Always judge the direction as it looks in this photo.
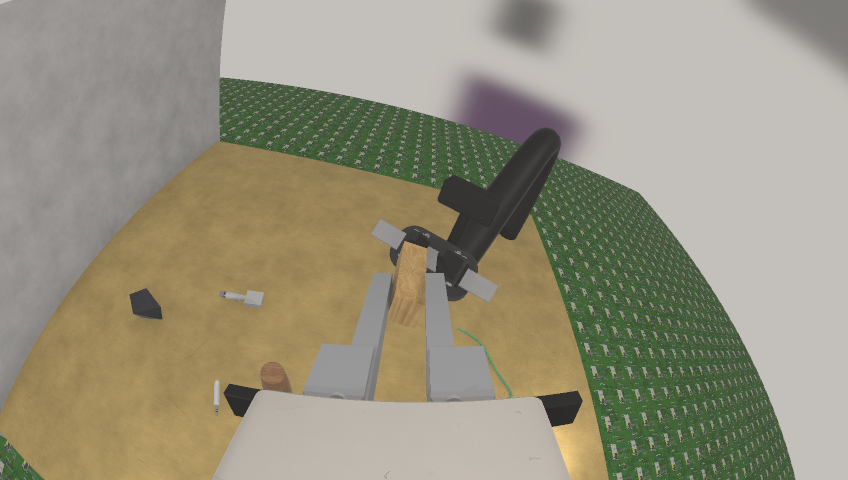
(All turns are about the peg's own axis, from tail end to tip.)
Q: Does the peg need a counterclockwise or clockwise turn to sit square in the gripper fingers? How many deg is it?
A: 19.8° counterclockwise
